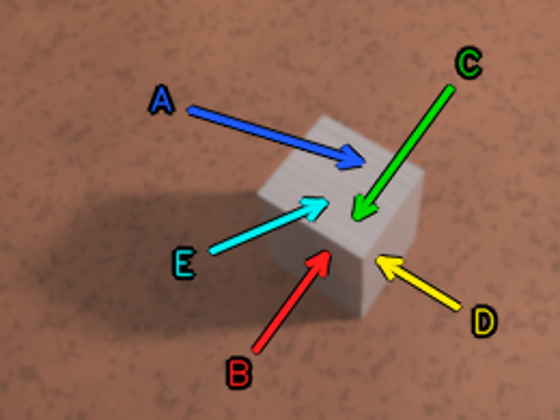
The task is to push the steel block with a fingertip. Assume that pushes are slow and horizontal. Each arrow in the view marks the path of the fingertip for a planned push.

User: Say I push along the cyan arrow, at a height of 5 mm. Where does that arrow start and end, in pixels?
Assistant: From [212, 250] to [323, 203]

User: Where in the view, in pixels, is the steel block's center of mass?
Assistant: [343, 218]

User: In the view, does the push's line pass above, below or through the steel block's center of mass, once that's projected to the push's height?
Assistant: Above it

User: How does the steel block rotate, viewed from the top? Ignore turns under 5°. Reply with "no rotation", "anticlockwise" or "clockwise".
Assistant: clockwise
